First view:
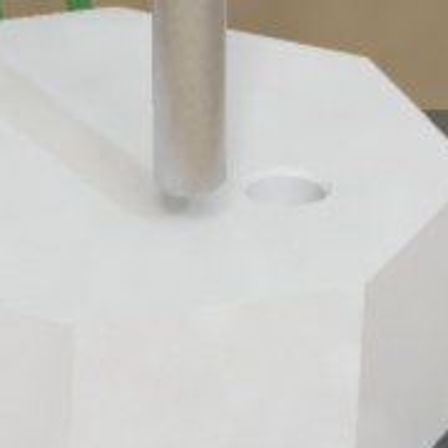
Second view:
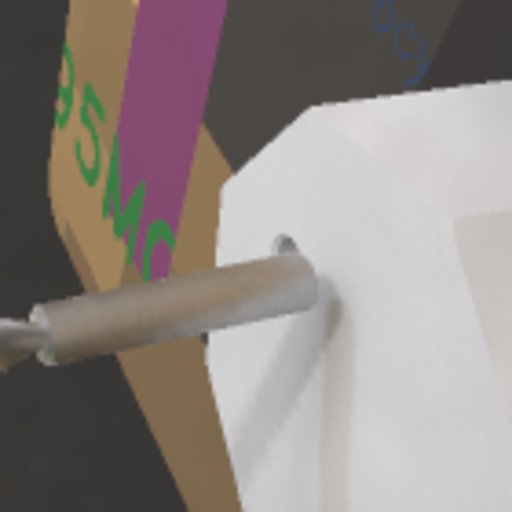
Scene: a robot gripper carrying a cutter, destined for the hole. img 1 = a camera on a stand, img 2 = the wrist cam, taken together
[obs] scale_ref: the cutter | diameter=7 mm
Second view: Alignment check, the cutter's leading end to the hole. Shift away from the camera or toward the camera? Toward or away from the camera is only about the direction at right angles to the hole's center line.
Away

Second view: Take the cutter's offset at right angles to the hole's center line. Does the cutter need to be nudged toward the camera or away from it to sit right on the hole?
Away from it

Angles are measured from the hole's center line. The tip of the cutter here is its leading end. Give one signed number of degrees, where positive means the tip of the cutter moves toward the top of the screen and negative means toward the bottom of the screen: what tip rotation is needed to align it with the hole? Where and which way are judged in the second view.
-3

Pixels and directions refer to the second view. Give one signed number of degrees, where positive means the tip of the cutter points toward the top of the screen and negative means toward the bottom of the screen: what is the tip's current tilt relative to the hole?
3
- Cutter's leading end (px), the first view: [189, 185]
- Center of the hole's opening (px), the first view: [285, 186]
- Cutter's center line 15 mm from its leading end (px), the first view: [188, 38]
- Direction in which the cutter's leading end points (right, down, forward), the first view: [0.03, 0.88, 0.47]
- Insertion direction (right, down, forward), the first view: [-0.01, 0.87, 0.50]
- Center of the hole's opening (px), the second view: [286, 268]
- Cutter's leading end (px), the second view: [306, 279]
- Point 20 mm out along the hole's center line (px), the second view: [136, 292]
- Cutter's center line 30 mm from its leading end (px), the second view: [59, 332]
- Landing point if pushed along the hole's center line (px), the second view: [342, 274]
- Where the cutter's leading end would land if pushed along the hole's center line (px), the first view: [188, 229]
